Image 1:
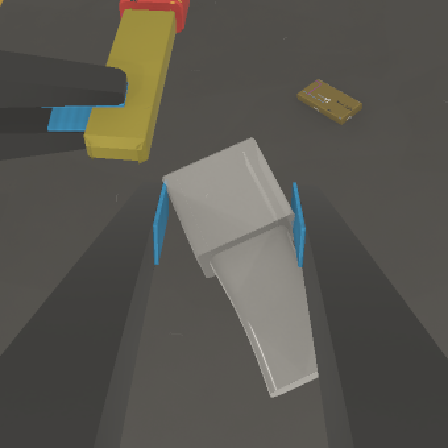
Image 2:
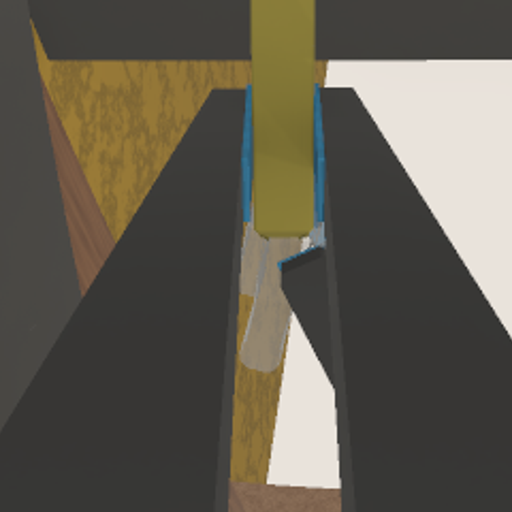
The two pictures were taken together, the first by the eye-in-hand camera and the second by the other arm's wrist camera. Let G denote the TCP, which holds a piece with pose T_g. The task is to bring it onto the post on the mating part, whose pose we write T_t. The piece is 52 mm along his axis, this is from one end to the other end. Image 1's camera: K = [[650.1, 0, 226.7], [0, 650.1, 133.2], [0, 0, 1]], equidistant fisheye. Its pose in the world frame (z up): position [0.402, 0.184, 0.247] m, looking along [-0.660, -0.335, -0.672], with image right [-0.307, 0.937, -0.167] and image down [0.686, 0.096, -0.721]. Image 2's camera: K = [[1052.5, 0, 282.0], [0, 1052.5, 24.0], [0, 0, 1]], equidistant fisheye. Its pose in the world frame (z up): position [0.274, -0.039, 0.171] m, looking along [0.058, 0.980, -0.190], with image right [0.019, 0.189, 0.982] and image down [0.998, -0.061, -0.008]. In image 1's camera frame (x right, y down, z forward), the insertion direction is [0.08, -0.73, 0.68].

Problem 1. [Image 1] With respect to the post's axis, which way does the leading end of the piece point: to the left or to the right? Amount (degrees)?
29 degrees left
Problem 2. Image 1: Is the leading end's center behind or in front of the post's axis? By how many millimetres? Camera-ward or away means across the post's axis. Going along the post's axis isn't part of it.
8.1 mm in front
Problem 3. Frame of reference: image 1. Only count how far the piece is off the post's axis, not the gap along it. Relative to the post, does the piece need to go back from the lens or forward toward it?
Back from the lens, 8.1 mm.
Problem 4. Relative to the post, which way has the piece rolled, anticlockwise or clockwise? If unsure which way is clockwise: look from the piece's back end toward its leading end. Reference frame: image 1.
Anticlockwise
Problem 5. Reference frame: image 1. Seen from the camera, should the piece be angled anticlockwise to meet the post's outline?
No
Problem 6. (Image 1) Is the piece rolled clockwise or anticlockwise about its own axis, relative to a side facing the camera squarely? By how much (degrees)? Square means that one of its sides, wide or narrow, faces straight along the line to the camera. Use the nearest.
3 degrees clockwise
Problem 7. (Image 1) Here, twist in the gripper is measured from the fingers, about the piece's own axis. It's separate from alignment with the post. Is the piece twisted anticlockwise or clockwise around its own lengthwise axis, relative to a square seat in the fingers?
Anticlockwise
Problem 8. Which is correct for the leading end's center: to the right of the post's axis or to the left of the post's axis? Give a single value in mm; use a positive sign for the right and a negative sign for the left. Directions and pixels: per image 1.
23.6
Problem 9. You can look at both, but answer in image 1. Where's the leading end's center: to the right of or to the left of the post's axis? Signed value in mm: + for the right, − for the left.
23.6
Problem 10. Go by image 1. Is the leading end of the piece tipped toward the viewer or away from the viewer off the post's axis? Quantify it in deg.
3 degrees toward
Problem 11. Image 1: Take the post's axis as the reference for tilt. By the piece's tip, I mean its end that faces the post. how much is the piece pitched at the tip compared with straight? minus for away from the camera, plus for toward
+3°
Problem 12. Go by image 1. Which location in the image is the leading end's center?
x=212, y=171
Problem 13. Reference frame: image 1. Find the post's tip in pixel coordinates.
x=114, y=153
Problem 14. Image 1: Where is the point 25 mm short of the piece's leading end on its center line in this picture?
x=256, y=264
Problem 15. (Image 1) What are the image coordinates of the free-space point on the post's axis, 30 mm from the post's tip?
x=88, y=257
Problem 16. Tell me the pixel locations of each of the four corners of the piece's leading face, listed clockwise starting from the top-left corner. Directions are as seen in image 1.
x=160, y=176, x=253, y=135, x=259, y=166, x=174, y=204
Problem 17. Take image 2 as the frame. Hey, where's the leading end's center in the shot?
x=304, y=184
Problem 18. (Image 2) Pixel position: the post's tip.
x=283, y=218
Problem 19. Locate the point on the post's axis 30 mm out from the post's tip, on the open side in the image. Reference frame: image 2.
x=284, y=386
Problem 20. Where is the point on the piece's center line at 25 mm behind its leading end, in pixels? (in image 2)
x=284, y=263
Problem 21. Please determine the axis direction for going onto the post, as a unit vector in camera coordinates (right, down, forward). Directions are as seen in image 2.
[0.00, -0.96, -0.28]
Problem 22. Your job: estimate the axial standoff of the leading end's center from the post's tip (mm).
6.3
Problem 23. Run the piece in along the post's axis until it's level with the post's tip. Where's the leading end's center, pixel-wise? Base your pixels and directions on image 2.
x=304, y=150
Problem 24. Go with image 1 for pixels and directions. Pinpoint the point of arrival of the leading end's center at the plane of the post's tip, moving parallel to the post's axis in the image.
x=215, y=151
